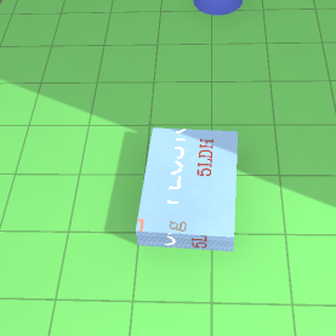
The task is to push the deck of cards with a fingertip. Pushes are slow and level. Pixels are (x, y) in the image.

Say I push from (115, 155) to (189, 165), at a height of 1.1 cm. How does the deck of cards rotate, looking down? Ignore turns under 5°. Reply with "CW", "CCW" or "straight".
CW
